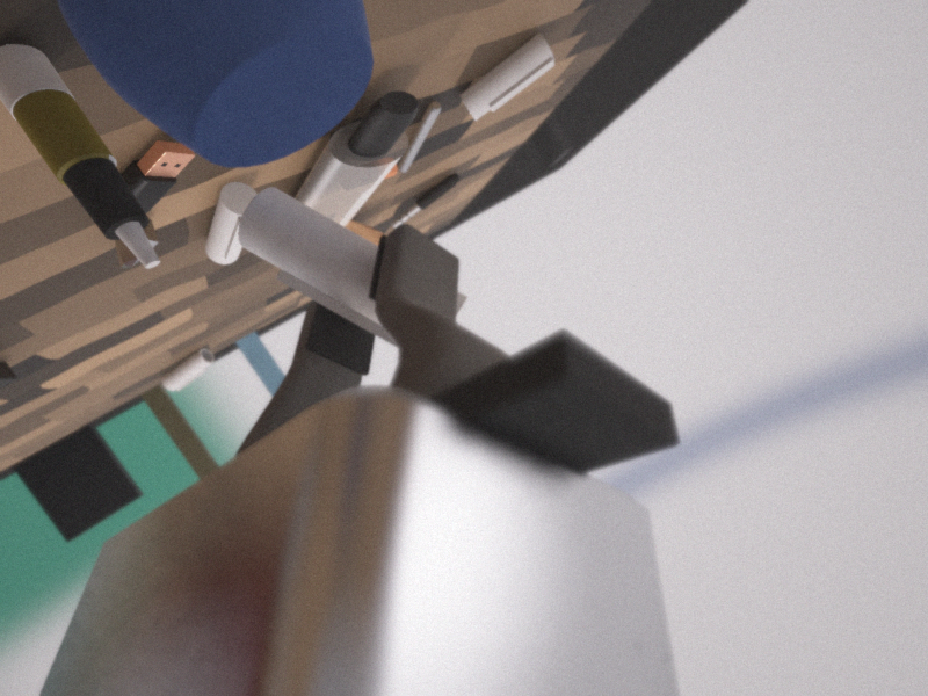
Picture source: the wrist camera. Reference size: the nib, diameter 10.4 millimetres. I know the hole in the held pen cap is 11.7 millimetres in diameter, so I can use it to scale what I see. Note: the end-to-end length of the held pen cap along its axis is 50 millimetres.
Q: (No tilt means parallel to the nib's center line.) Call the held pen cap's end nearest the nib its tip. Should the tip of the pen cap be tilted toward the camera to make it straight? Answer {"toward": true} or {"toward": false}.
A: {"toward": true}
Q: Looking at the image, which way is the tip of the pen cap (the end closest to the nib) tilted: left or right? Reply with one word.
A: left
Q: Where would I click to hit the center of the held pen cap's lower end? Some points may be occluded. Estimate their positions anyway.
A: (259, 217)
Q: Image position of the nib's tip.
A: (152, 264)
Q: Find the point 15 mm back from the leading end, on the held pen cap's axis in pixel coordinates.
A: (317, 250)
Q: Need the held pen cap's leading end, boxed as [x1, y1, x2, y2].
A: [237, 186, 280, 247]
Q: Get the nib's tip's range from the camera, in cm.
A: 13.4 cm
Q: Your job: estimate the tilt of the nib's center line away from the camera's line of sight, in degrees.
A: 70.1
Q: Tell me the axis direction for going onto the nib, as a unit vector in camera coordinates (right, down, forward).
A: [-0.55, -0.84, -0.06]
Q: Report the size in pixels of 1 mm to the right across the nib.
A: 4.9
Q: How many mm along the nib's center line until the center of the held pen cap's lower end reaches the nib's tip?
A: 3 mm
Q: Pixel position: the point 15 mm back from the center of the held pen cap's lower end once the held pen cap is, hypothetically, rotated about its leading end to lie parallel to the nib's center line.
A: (297, 274)
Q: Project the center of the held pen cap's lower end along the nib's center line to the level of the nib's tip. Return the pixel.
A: (250, 204)
